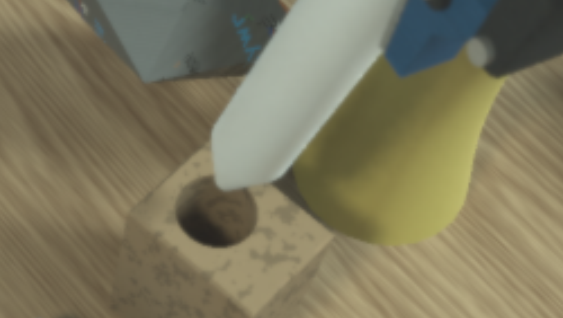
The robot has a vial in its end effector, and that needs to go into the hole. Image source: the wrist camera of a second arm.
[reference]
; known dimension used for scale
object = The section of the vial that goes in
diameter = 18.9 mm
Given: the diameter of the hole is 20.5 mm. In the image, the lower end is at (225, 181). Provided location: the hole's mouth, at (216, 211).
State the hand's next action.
Swing the vial's upper end 11° left, pivoting on its lower end. Then push it straight in.
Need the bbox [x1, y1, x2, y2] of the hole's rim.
[174, 175, 258, 247]
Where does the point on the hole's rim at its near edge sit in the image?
(205, 246)
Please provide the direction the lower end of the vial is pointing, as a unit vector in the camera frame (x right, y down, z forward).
[-0.19, 0.38, 0.90]
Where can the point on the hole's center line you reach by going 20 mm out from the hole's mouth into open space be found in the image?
(230, 168)
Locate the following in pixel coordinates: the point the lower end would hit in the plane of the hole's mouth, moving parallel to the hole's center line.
(216, 210)
